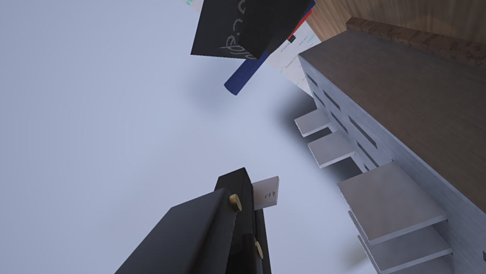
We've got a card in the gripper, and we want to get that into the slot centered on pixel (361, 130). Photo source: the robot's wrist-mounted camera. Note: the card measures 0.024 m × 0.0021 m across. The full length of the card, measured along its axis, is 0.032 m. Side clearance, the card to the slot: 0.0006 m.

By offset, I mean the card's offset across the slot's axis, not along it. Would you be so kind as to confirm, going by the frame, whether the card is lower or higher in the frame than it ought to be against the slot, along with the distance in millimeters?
Lower, 9.0 mm
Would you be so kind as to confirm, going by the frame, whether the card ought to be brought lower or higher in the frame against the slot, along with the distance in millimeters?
Higher, 9.0 mm
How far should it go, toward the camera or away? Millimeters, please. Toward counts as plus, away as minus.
+8.4 mm
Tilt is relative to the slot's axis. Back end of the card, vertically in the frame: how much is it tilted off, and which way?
7°, up
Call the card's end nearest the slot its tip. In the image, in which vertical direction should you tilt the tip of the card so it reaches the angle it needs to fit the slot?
Up
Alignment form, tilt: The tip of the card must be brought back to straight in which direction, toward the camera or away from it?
The tip must be brought back 5° away from the camera.
